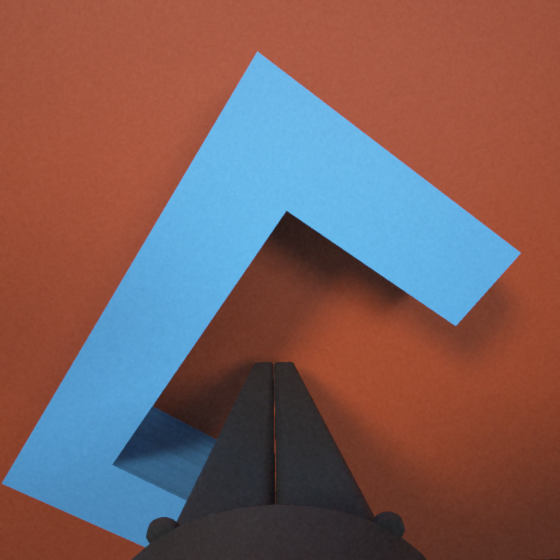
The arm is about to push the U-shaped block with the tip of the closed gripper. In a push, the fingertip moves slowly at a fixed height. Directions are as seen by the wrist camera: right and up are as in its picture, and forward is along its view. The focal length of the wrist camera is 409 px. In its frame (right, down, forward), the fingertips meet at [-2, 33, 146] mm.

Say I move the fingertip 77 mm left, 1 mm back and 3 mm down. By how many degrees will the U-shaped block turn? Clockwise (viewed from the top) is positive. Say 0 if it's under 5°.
21

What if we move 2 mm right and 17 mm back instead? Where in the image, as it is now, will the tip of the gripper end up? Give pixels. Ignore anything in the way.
[279, 383]

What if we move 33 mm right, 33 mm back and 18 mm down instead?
[391, 463]

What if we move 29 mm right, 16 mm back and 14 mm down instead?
[366, 427]
